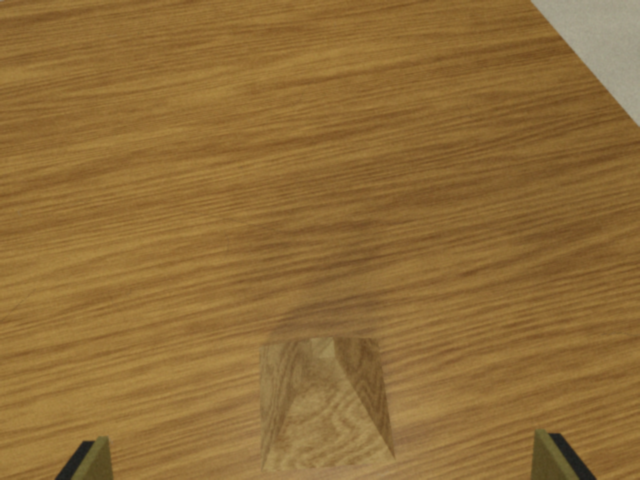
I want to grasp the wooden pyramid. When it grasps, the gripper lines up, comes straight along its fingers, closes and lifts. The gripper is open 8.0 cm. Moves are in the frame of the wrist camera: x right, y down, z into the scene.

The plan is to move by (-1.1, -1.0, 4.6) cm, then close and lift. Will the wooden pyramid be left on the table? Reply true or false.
false

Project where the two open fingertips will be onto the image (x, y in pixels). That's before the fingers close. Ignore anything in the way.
(136, 367) and (429, 362)

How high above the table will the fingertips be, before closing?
1.7 cm
